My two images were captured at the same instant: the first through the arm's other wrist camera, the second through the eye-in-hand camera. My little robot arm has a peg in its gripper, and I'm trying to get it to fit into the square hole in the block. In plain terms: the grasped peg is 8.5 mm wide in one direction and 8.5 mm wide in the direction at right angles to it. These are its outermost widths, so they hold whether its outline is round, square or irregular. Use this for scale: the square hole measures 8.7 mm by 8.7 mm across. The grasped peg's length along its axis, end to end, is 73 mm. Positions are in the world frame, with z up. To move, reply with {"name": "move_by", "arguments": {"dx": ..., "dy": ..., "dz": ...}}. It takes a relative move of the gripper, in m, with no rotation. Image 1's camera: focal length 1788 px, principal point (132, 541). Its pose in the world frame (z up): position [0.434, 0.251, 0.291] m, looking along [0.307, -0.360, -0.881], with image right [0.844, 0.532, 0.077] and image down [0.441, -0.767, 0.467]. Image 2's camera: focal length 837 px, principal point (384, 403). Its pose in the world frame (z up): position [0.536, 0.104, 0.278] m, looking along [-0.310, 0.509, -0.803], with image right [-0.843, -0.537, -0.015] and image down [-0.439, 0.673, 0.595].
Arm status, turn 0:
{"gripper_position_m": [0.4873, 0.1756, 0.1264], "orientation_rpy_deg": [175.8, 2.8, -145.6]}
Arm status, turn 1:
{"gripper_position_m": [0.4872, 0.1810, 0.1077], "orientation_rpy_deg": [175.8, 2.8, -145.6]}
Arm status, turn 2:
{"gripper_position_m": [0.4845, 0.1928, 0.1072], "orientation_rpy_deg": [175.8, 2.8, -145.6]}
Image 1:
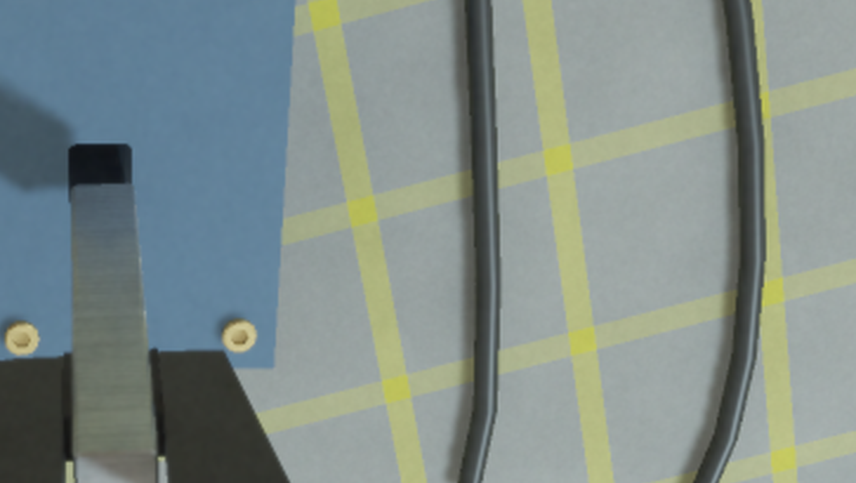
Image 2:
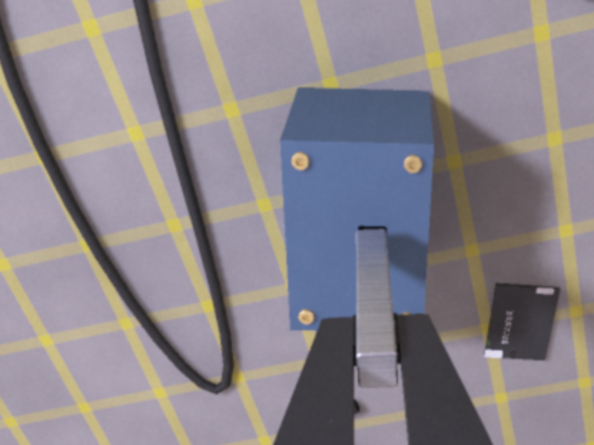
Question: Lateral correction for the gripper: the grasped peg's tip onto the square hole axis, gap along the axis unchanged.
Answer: {"name": "move_by", "arguments": {"dx": -0.0015, "dy": 0.0024, "dz": 0.0000}}
